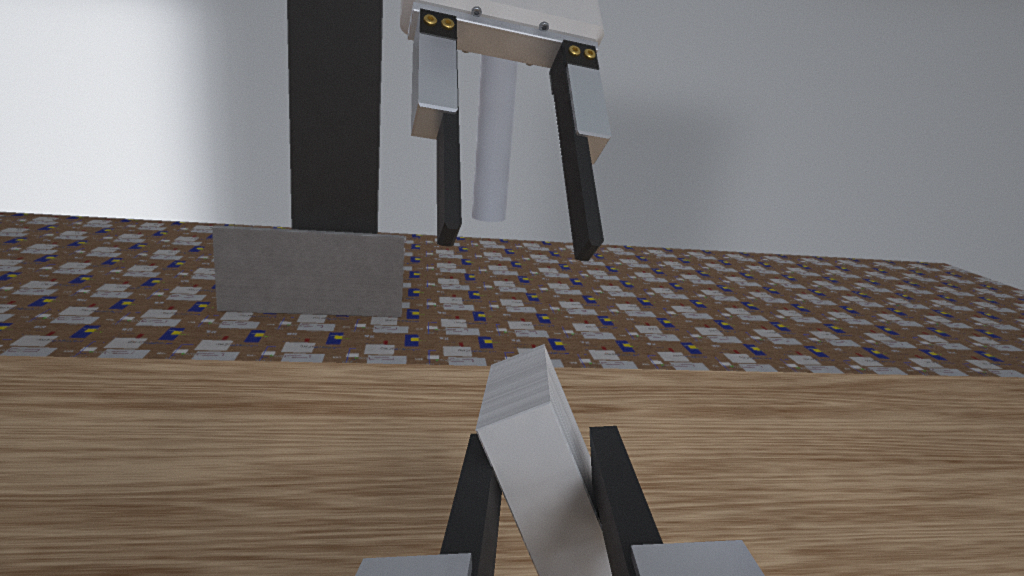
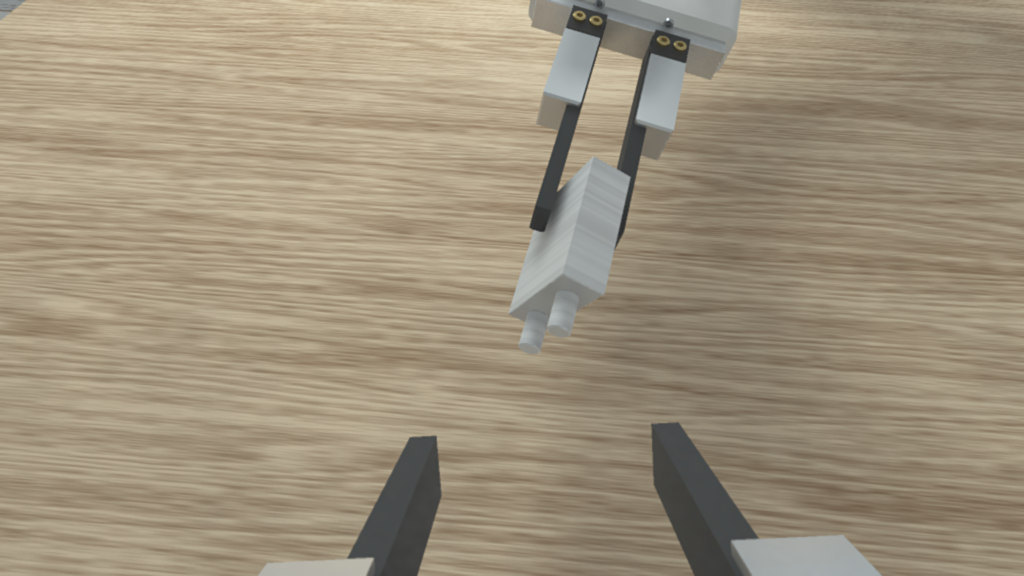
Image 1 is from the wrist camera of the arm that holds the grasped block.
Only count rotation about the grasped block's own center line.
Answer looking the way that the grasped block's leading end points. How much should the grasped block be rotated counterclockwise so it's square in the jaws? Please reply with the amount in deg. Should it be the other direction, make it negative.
-18
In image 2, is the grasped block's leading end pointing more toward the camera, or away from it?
Toward
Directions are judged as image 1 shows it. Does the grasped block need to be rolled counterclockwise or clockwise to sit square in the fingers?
Clockwise
